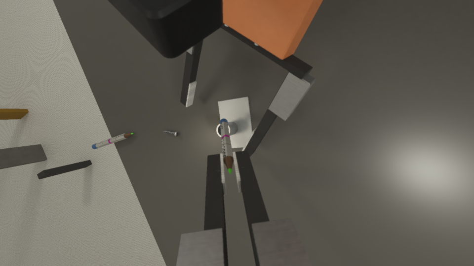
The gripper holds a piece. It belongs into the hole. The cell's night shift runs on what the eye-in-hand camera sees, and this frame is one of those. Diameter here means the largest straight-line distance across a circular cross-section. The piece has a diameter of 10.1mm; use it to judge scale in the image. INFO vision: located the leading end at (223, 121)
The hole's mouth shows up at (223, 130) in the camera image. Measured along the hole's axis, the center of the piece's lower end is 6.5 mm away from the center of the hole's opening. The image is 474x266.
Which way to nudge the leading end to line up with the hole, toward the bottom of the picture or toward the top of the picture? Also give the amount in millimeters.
10.6 mm down
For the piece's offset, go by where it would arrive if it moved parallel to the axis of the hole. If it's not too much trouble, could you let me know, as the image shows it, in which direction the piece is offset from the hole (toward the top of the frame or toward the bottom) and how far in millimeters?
Toward the top of the frame, 10.6 mm
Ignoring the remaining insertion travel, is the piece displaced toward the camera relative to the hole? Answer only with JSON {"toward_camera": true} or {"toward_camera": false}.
{"toward_camera": true}
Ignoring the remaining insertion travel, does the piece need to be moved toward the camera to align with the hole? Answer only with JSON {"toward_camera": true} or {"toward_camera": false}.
{"toward_camera": false}
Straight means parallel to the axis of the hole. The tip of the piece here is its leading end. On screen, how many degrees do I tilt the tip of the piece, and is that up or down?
23.1°, down
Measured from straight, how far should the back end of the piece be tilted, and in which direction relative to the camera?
21.4°, away from the camera
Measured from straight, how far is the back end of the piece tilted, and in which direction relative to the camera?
21.4°, toward the camera
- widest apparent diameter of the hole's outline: 12 px
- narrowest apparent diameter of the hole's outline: 11 px
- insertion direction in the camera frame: [0.33, -0.13, 0.93]
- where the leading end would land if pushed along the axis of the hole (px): (225, 121)
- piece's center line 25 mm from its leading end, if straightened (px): (215, 122)
